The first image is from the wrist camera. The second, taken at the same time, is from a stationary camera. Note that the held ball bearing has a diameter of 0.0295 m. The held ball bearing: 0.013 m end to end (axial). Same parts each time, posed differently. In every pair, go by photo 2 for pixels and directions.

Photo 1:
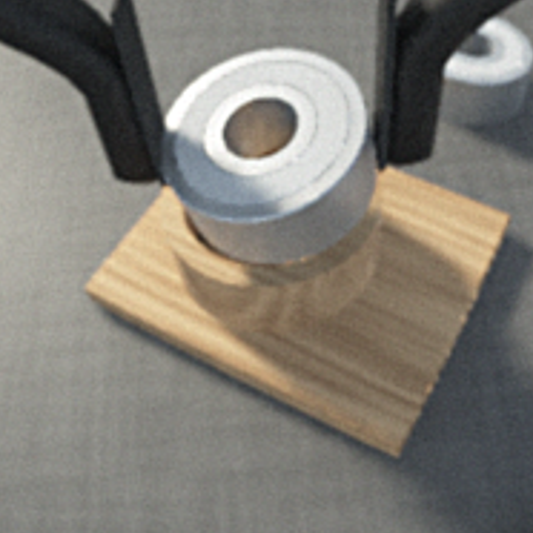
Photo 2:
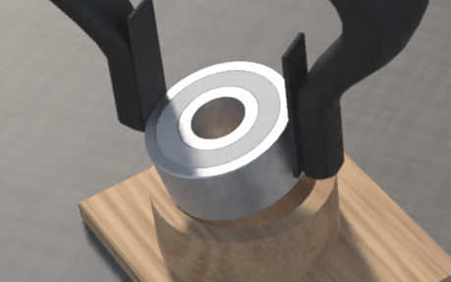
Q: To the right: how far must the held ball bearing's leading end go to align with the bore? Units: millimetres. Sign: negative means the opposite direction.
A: 1

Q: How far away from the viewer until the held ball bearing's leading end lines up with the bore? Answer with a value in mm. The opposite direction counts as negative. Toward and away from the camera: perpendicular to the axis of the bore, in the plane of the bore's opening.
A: 5

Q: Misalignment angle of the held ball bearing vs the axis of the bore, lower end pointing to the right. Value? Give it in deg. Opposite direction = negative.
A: 12.6
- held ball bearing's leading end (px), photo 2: (238, 160)

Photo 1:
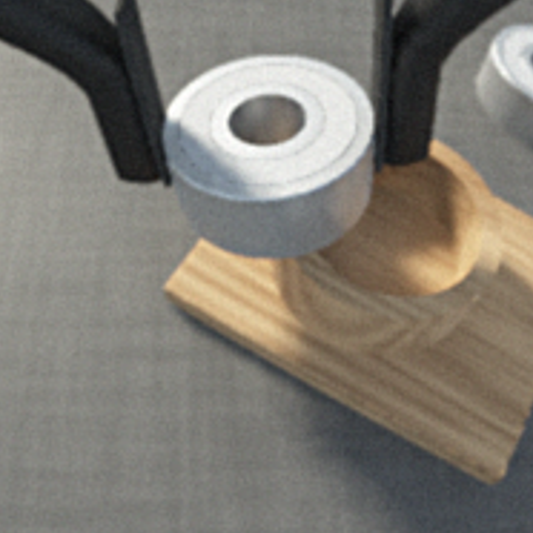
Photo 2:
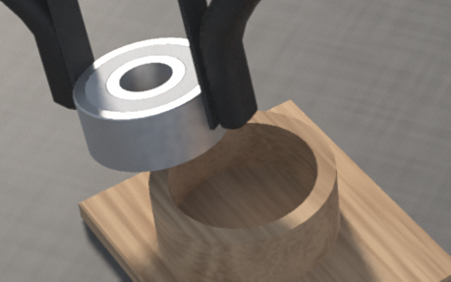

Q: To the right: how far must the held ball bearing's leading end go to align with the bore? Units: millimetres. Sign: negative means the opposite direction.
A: 15

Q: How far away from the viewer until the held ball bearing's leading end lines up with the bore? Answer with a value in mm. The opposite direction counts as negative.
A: -12

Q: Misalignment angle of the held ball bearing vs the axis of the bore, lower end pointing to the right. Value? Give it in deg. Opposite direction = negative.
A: 5.0
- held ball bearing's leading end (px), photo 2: (159, 128)

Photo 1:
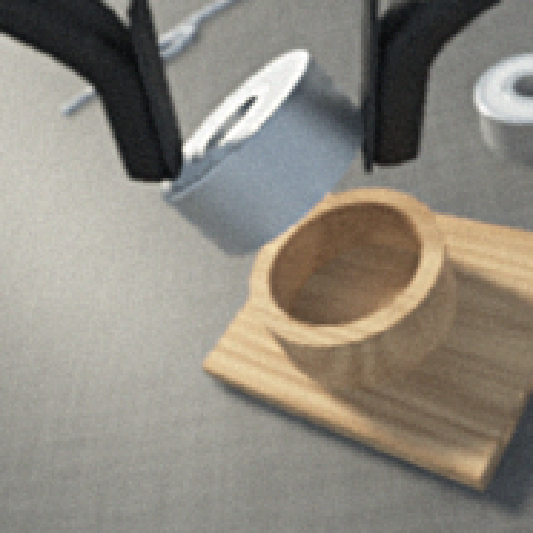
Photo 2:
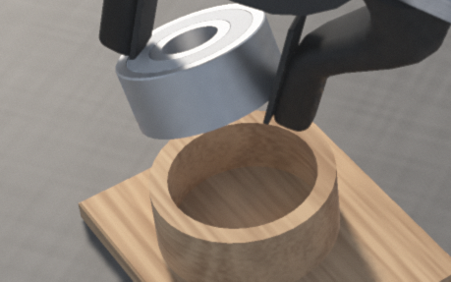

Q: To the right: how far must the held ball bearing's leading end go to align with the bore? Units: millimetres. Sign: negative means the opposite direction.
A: 4

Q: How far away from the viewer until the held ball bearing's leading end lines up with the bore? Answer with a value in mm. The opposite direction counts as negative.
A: 7

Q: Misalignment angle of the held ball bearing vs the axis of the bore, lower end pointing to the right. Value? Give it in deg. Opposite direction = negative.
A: 13.5
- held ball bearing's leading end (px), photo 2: (213, 98)

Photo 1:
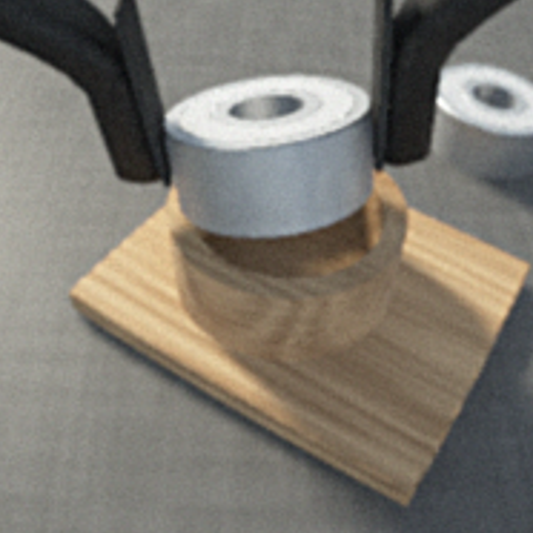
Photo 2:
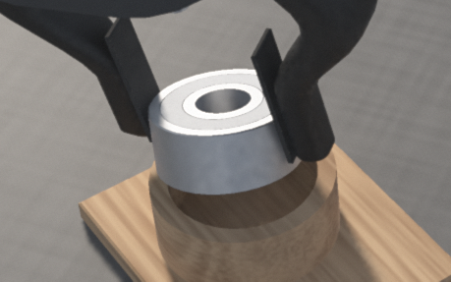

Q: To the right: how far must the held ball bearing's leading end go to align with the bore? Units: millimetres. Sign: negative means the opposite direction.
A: 2

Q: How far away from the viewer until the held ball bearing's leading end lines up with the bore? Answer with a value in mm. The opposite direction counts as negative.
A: -1

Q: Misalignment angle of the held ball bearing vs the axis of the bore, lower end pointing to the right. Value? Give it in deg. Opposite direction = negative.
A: 0.0
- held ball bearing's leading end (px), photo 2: (230, 157)

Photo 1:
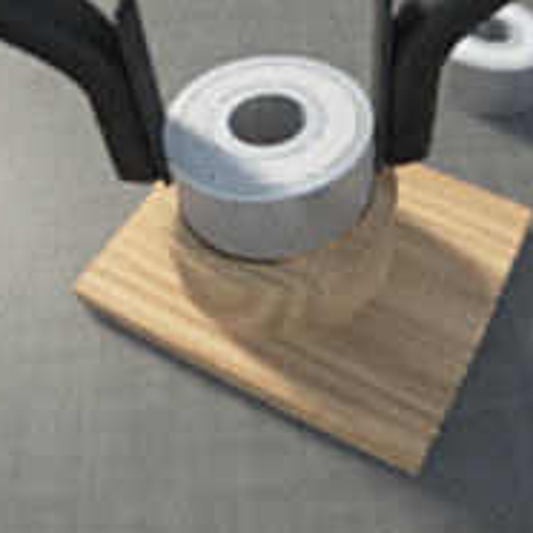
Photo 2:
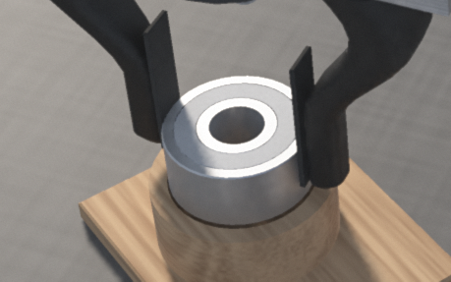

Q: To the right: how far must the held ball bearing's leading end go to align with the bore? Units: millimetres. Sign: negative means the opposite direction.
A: 0

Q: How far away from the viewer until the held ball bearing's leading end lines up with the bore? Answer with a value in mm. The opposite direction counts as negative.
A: 0

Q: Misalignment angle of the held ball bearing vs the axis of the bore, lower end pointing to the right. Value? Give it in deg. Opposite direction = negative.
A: 0.0
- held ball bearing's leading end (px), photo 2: (242, 171)
